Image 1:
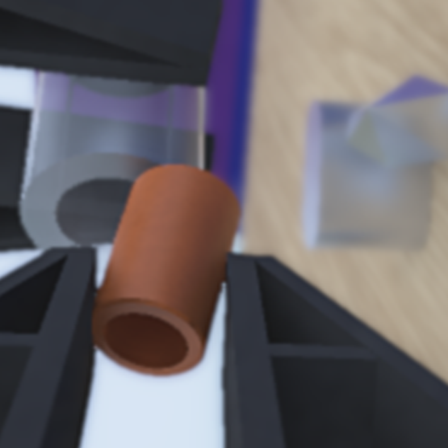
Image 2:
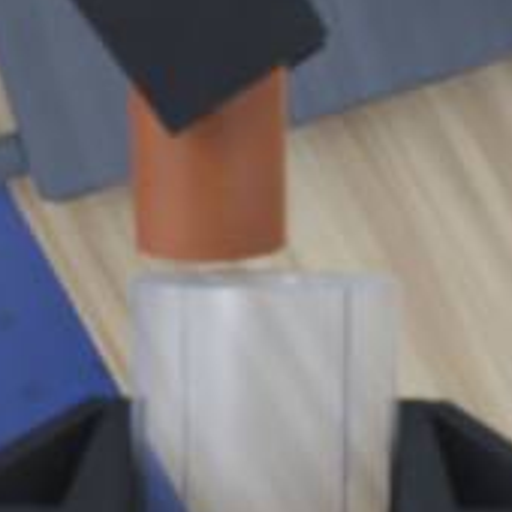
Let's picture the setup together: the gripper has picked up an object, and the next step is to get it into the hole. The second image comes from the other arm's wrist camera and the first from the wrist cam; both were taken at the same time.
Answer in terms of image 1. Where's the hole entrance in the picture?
[111, 216]
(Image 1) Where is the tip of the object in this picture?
[186, 205]
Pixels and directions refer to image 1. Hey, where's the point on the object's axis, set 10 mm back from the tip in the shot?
[159, 295]
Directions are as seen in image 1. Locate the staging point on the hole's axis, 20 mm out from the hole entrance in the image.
[96, 409]
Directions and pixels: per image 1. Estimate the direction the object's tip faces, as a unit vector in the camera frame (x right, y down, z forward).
[0.24, -0.73, 0.64]
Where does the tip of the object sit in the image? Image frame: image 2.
[211, 243]
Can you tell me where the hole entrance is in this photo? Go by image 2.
[266, 279]
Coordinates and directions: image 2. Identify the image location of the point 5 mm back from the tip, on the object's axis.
[209, 164]
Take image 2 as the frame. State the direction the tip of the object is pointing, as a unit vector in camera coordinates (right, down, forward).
[0.01, 0.94, 0.33]
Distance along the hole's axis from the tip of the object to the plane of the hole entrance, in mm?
1.7 mm
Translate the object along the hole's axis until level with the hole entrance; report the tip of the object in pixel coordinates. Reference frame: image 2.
[211, 270]
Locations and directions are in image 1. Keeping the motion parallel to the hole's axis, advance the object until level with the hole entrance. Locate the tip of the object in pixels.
[186, 191]
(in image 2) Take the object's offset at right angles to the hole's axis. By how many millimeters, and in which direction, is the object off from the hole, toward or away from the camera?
6.5 mm away from the camera
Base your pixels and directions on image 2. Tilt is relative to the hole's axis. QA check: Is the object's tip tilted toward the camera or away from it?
The tip is tilted 11° away from the camera.
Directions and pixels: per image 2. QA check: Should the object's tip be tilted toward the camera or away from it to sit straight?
The tip should be tilted 11° toward the camera.
